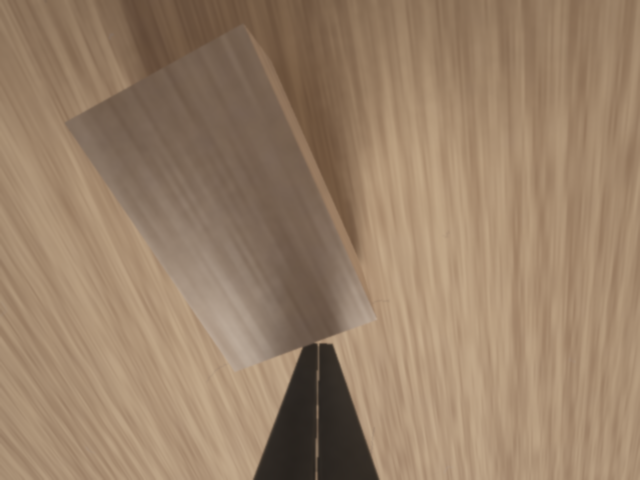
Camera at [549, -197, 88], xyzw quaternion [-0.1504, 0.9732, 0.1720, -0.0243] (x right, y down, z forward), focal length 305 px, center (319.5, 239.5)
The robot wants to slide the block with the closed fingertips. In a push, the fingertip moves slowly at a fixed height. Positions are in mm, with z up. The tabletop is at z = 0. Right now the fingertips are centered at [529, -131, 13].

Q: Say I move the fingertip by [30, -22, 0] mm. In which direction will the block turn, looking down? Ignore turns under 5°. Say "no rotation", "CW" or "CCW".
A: CW

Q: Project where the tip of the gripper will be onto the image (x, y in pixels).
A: [237, 278]
